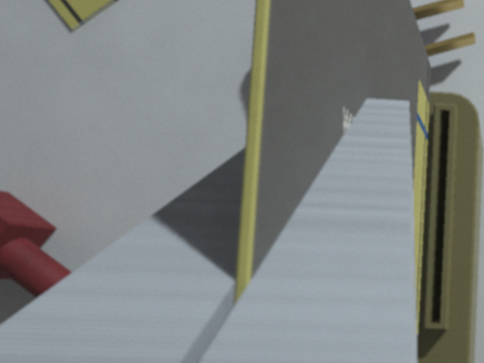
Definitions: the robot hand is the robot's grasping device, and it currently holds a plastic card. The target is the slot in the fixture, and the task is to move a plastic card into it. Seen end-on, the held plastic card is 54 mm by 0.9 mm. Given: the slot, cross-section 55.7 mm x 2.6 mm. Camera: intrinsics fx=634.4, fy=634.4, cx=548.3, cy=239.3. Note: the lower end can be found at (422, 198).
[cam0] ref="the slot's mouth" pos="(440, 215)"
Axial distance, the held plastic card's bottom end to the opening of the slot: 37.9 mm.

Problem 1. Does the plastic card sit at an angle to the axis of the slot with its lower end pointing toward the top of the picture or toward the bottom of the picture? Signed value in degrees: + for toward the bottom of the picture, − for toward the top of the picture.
0

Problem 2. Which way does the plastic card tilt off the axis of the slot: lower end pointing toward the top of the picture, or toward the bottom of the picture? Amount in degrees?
0°

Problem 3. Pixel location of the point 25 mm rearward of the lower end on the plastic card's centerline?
(403, 176)

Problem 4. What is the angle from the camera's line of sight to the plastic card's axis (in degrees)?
10

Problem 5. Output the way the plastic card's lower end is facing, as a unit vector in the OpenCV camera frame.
[-0.08, 0.07, 0.99]

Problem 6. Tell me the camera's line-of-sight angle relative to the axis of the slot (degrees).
8

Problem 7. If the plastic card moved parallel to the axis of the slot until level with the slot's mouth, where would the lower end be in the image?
(440, 217)

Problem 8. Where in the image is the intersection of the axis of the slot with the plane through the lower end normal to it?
(422, 195)

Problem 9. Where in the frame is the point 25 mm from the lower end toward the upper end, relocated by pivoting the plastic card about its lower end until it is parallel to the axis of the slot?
(403, 177)

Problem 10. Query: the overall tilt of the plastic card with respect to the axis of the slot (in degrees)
0
